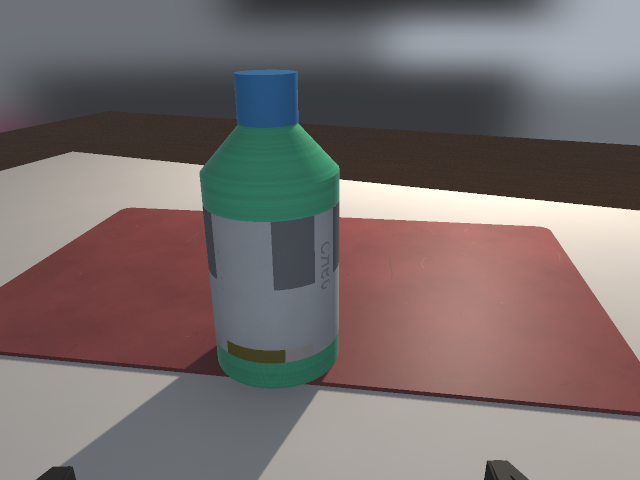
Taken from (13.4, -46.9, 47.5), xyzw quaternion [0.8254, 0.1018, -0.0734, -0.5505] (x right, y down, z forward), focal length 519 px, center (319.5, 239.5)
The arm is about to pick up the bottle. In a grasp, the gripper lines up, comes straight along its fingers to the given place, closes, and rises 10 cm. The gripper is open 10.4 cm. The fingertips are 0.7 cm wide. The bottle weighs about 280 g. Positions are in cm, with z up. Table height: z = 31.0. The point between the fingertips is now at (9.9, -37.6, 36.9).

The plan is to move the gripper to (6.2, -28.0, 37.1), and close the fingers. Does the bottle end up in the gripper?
No.

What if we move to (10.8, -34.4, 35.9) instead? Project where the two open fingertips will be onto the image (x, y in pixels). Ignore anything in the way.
(173, 429) and (506, 425)
